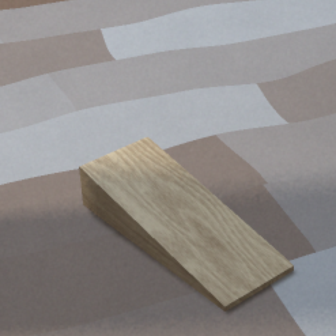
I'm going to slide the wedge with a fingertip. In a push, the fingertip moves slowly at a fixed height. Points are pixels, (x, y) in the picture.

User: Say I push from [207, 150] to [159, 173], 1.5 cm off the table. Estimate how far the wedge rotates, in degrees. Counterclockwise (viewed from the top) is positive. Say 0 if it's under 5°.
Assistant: 16

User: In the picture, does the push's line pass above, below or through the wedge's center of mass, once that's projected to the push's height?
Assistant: Above it
